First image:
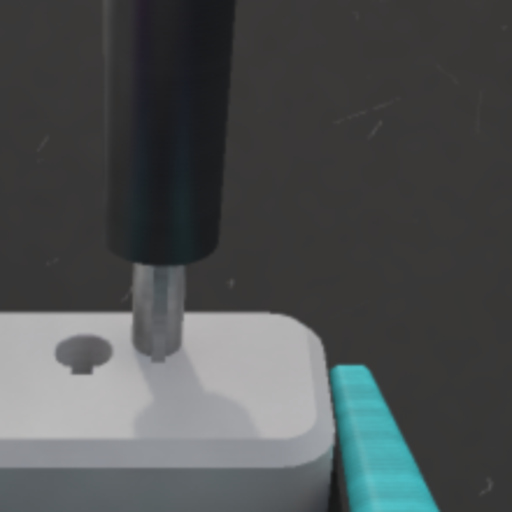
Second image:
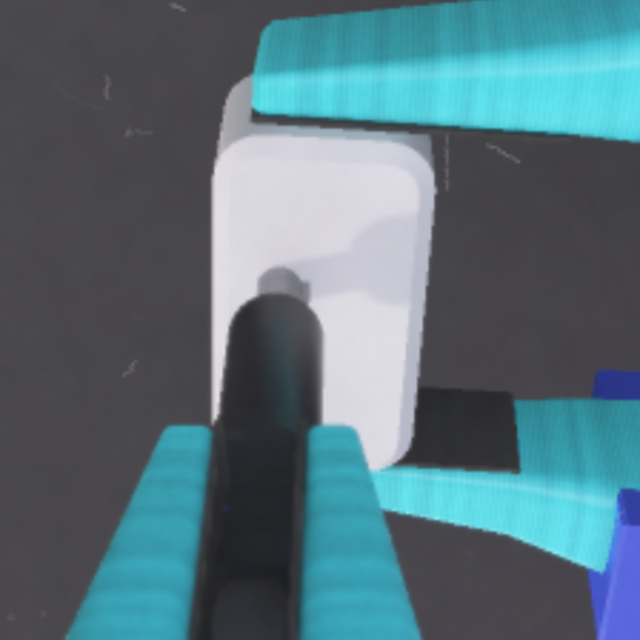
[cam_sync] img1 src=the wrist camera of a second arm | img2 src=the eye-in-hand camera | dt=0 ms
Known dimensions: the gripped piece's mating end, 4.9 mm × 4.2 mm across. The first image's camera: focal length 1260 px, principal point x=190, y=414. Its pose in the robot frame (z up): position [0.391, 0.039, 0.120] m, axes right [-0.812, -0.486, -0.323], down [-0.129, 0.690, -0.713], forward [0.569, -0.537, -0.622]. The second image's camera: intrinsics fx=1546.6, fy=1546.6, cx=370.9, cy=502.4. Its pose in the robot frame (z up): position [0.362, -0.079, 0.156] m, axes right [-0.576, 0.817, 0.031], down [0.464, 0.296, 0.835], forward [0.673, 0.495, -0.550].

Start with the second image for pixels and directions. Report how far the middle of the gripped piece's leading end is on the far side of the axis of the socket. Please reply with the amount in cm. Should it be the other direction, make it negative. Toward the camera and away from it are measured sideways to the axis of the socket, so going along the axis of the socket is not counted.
-0.60
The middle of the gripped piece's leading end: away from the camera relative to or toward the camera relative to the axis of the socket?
toward
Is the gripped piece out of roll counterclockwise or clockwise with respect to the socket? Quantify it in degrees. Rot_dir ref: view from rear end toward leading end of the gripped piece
counterclockwise, 3°
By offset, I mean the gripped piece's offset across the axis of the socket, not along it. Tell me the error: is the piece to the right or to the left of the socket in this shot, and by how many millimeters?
To the left, 1.0 millimeters
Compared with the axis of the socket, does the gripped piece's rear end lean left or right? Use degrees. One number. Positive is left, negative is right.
0
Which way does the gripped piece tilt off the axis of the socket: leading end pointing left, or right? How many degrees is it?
0°
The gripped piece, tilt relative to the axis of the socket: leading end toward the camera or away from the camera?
away
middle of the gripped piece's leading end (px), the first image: x=156, y=343
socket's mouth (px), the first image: x=84, y=351
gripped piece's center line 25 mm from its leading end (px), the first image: x=167, y=58
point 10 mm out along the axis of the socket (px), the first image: x=77, y=247
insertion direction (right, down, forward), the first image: [0.00, 0.78, 0.62]
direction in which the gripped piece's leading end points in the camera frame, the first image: [-0.05, 0.78, 0.63]
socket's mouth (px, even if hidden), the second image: x=286, y=340
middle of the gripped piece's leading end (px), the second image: x=279, y=286
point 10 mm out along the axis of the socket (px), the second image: x=283, y=398
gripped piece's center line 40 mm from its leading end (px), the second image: x=262, y=539
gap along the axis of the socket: 0.02 cm
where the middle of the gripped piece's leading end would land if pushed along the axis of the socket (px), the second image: x=279, y=285
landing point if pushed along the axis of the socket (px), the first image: x=156, y=345
